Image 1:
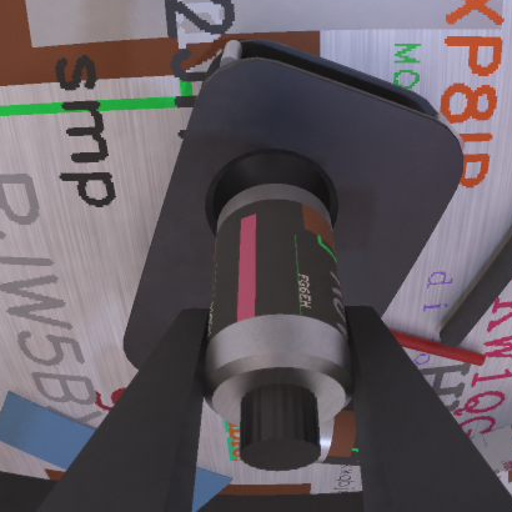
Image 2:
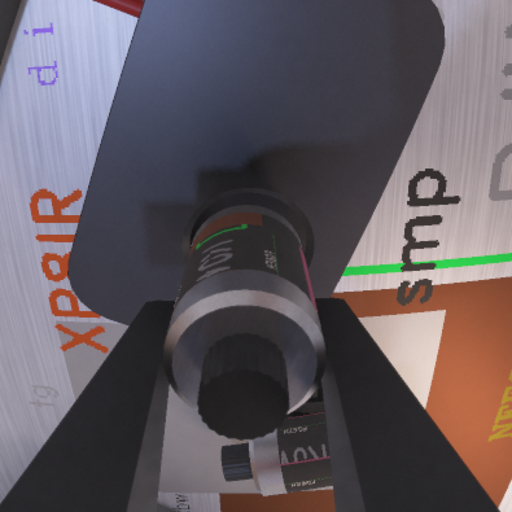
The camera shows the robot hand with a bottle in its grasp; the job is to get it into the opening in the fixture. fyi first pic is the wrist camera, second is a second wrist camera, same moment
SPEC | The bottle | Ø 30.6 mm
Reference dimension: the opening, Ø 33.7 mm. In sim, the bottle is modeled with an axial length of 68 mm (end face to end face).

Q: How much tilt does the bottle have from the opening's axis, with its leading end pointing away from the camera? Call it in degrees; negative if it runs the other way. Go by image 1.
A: -8
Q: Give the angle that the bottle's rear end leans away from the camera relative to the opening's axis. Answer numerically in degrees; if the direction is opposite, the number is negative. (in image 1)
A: 8
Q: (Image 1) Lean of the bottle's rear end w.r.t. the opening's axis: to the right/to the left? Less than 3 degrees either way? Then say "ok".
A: ok
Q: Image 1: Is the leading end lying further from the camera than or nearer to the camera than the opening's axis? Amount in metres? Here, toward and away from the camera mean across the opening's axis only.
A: 0.001 m further
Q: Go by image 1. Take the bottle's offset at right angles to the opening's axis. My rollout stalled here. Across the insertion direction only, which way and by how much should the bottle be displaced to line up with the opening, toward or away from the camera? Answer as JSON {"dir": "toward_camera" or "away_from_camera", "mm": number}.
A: {"dir": "toward_camera", "mm": 1}
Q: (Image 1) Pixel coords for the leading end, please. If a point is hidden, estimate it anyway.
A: (274, 224)
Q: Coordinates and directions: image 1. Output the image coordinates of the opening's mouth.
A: (271, 209)
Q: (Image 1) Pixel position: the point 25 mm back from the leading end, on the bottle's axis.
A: (276, 292)
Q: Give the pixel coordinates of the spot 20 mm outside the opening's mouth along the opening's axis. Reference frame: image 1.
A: (271, 250)
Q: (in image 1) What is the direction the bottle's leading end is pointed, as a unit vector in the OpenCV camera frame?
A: [0.01, -0.53, 0.85]
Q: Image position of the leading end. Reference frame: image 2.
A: (246, 255)
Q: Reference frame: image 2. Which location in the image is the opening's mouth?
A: (248, 248)
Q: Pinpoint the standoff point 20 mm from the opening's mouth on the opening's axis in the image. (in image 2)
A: (249, 287)
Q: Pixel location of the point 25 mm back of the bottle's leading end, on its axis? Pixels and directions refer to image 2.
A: (245, 296)
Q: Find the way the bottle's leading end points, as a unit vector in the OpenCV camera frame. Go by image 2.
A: [0.06, -0.15, 0.99]
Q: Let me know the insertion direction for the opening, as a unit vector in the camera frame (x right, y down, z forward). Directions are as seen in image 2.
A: [0.04, -0.30, 0.95]
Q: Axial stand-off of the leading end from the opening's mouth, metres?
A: 0.006 m
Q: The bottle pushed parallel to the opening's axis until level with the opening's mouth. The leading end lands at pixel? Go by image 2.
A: (246, 245)
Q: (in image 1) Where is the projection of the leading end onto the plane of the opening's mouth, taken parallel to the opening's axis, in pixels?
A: (274, 212)
